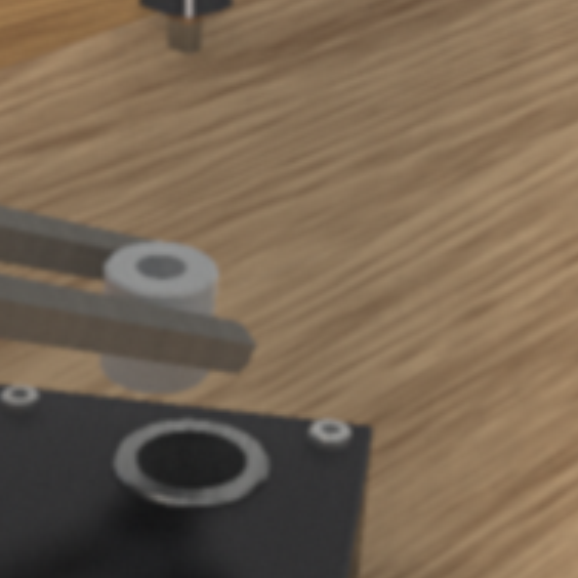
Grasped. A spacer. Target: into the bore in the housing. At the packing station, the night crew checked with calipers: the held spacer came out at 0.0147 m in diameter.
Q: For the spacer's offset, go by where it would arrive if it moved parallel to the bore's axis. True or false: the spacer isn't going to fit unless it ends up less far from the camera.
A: True
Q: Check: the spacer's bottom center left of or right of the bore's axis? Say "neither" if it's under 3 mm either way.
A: Left
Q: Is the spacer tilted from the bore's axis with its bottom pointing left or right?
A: Left
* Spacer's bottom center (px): (154, 364)
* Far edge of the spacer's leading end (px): (155, 337)
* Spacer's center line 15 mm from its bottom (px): (161, 267)
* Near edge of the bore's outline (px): (190, 489)
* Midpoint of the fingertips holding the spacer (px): (220, 310)
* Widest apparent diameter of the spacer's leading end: 109 px
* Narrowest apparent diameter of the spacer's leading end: 57 px
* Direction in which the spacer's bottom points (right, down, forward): [0.04, 0.83, 0.56]
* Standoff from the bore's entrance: 11.4 mm
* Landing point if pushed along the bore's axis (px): (153, 436)
